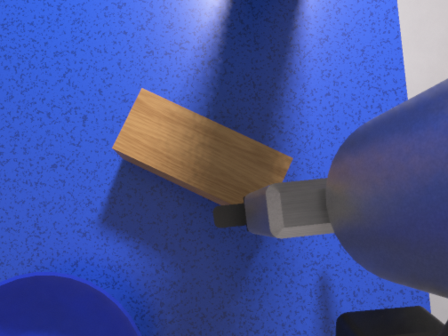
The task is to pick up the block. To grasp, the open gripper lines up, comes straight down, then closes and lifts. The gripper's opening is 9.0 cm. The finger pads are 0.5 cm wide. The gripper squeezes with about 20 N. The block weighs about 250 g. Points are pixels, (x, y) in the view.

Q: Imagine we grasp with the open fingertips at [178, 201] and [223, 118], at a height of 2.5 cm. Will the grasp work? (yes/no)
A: yes
